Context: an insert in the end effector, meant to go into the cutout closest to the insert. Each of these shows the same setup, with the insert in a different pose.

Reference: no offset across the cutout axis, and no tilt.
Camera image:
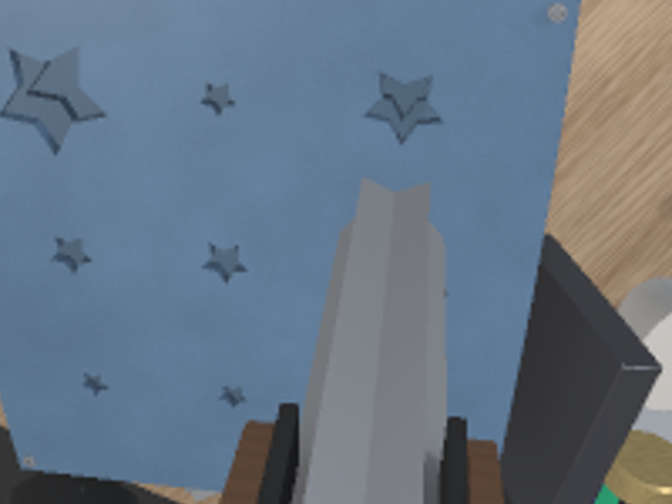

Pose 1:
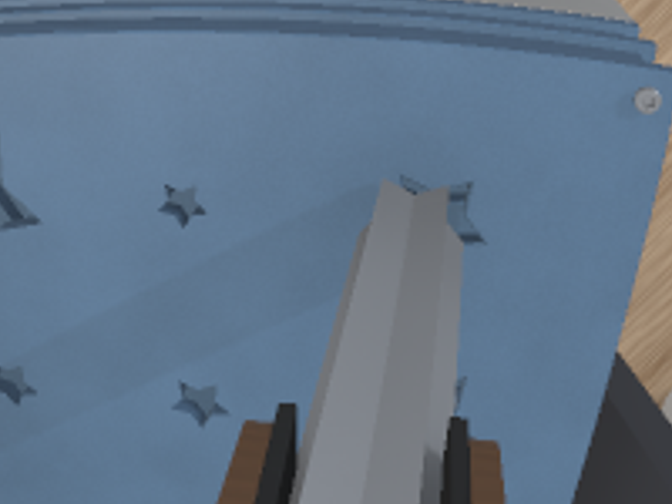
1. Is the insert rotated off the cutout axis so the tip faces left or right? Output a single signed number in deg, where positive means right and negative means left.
2
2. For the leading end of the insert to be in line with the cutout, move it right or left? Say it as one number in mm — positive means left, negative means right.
-4
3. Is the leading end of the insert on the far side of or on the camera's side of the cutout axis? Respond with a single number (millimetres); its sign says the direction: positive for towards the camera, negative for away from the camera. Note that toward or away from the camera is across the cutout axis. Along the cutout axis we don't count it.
0
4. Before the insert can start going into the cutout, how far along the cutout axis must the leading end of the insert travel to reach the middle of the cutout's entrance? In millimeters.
1 mm

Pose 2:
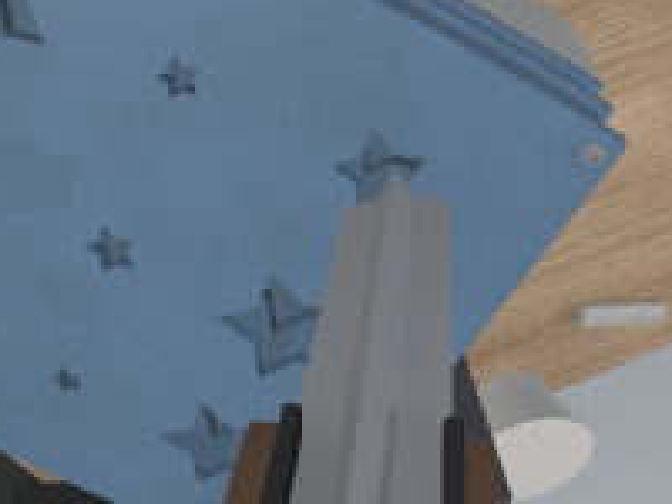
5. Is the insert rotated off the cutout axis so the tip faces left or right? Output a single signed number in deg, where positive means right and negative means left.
-1
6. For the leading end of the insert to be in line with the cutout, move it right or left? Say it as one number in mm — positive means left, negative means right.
5
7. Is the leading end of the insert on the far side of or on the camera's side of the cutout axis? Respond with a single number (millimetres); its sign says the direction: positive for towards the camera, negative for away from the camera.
6
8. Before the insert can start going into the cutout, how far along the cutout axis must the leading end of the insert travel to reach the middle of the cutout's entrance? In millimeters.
26 mm

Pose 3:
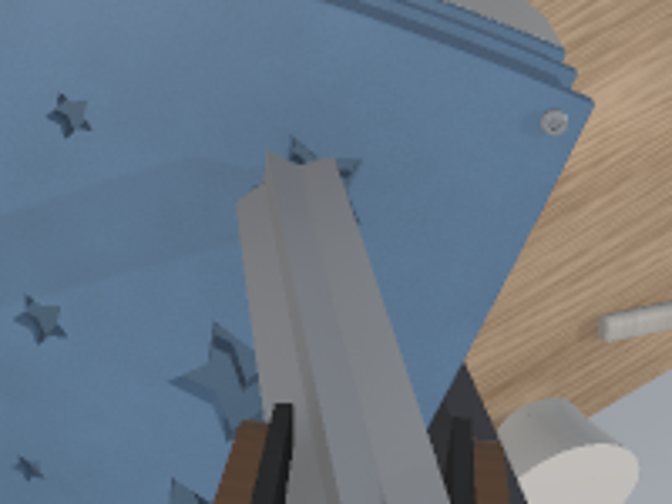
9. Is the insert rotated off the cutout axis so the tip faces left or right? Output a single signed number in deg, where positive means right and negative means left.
-16
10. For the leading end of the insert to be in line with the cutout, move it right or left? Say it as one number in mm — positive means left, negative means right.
-3
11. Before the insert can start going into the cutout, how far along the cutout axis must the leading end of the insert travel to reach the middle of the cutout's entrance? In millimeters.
3 mm

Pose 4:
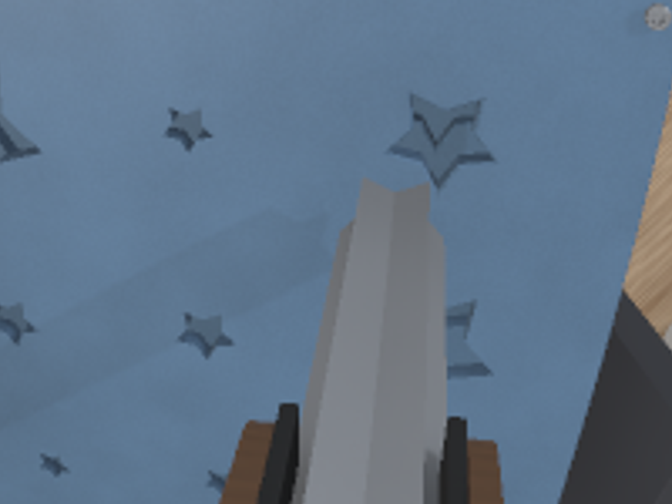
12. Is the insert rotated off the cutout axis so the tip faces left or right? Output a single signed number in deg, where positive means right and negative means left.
1
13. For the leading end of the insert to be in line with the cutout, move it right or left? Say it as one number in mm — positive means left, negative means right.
-9
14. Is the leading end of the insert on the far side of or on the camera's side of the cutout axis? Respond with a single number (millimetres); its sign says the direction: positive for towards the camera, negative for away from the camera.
-13
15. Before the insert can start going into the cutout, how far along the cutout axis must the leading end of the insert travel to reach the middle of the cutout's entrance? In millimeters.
7 mm

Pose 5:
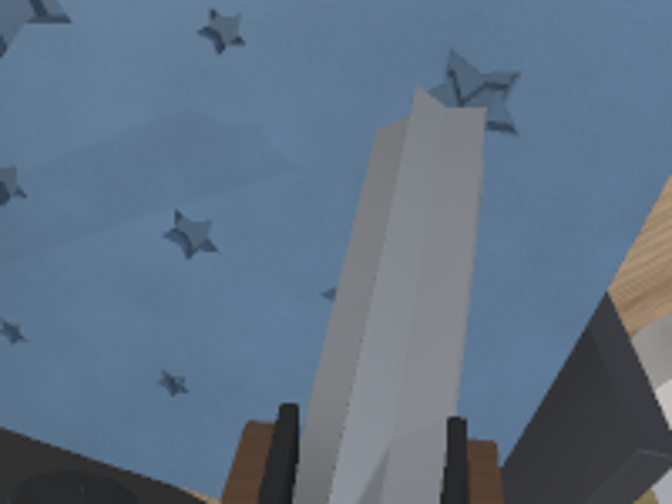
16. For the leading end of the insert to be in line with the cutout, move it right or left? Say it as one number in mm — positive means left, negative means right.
-5
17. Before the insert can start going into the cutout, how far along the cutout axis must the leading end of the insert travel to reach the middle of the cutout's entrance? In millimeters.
13 mm

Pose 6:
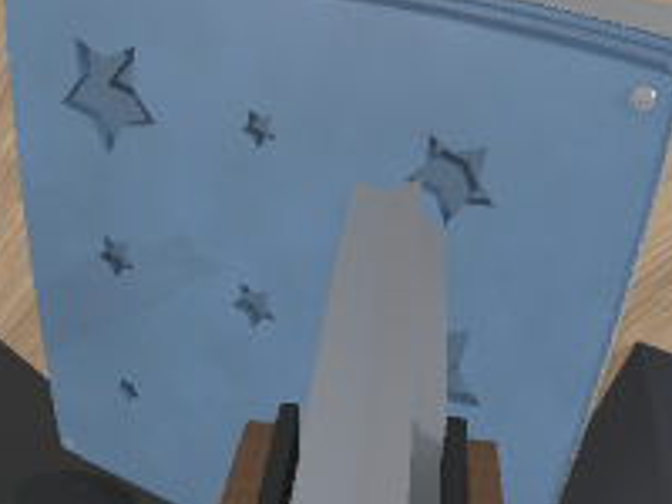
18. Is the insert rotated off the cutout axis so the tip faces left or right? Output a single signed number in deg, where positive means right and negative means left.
-22
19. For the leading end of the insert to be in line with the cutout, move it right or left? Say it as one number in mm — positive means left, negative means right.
-1
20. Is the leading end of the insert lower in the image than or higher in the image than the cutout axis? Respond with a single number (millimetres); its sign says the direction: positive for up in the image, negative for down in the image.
2
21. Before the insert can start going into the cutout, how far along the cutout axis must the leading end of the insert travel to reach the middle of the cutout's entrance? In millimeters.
27 mm

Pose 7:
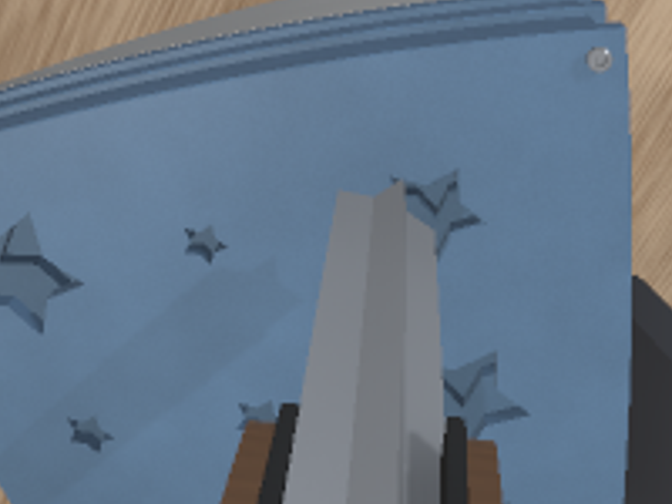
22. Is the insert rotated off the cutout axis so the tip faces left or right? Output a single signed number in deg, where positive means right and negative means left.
-1
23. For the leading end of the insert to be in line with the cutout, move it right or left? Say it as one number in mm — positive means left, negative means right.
-10
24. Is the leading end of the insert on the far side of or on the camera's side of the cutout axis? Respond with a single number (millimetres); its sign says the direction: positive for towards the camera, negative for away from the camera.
3
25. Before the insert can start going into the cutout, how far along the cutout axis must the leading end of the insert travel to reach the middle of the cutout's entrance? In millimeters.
12 mm
